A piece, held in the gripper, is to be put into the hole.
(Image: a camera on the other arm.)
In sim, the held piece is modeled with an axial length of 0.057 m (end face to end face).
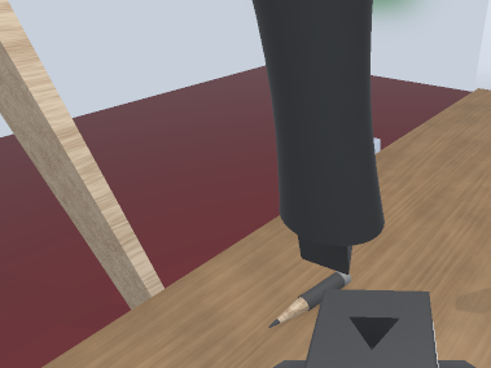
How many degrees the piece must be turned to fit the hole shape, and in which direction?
31.6° clockwise
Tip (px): (334,259)
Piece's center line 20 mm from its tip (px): (317,67)
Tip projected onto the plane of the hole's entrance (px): (340,326)
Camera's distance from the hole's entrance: 5.1 cm
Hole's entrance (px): (373,327)
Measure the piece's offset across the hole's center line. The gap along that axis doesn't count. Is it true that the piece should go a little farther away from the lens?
No
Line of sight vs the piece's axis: 57.6°
